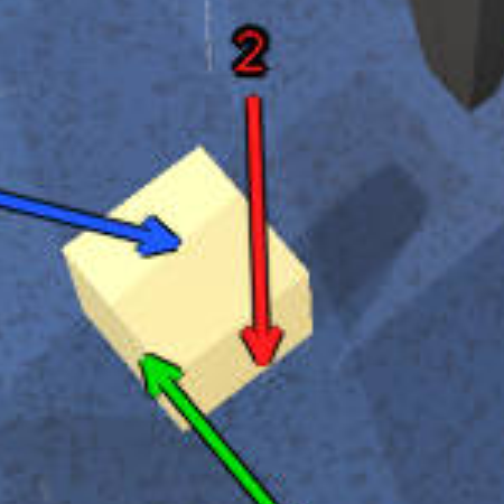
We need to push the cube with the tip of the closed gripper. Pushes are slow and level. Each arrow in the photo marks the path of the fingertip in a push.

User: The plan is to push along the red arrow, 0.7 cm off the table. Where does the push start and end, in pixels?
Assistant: From (253, 100) to (262, 359)

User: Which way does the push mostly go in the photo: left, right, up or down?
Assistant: down

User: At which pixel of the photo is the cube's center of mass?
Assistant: (191, 292)

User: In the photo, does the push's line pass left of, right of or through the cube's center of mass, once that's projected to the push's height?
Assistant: Right of it

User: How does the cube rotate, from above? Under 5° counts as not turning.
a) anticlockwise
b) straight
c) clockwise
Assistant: c
